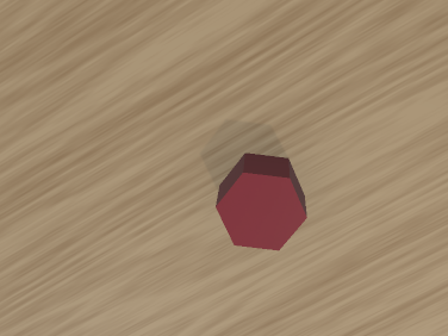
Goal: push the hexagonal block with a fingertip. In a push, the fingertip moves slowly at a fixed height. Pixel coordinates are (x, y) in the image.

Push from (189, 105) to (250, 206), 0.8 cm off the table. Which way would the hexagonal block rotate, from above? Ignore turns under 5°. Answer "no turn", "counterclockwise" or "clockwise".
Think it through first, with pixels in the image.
In the image, it goes mostly down.
The center of mass is at (261, 201). Projected to the push's height, it's at (262, 196).
The push's line passes left of the center of mass.
Pushing down, left of the center of mass, turns it counterclockwise.
Answer: counterclockwise
